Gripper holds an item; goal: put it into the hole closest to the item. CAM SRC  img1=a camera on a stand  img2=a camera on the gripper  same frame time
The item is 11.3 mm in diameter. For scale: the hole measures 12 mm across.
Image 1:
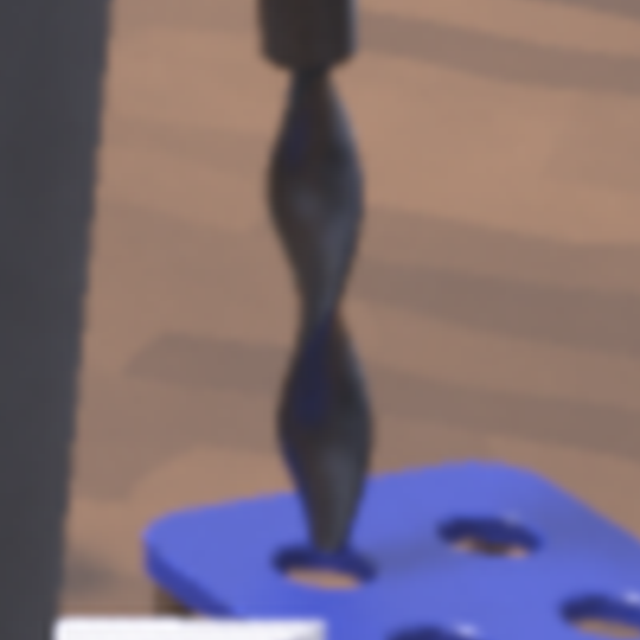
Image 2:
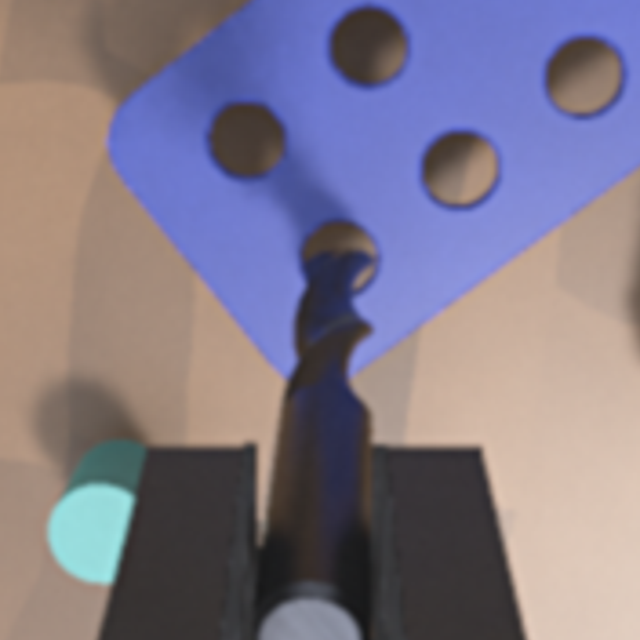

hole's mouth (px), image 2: [339, 259]
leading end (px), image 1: [328, 534]
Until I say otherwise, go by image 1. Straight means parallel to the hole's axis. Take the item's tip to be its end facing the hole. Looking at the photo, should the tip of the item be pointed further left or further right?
It should be pointed further left.
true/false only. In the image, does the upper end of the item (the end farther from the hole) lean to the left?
true
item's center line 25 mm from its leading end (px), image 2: [333, 324]
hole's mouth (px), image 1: [325, 563]
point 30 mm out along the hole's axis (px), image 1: [348, 320]
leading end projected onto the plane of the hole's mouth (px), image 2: [338, 259]
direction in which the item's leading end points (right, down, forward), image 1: [0.06, 0.97, 0.24]
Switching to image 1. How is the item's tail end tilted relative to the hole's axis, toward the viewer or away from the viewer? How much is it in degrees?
away, 1°
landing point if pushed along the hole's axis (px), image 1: [325, 563]
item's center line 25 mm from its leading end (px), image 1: [320, 329]
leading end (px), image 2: [338, 264]
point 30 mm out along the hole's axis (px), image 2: [336, 305]
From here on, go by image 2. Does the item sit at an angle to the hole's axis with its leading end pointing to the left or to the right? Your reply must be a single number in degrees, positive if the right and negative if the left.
1
